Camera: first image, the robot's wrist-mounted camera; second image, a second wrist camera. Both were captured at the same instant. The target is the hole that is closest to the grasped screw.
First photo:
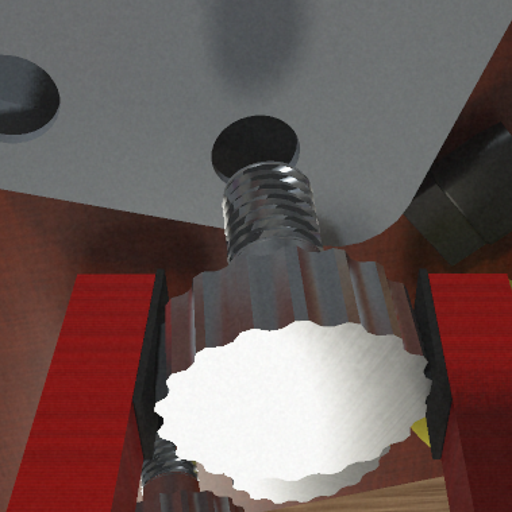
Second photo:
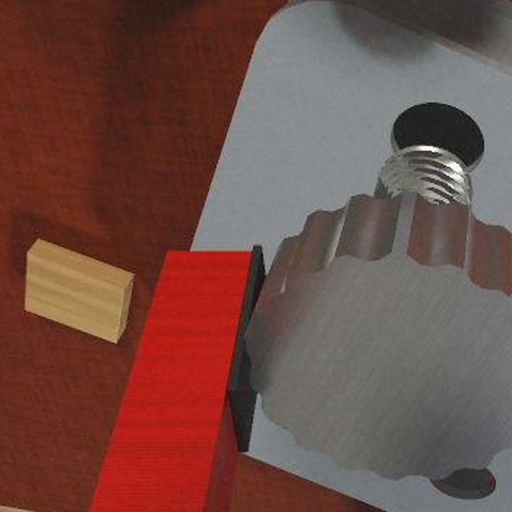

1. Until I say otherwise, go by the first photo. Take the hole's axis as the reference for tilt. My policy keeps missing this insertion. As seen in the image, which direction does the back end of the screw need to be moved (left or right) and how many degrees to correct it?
Right, 6 degrees
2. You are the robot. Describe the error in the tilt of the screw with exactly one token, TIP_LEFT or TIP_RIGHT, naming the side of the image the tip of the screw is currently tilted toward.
TIP_RIGHT
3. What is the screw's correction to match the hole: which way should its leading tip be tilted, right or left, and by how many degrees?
Left, 6 degrees
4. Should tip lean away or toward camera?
away
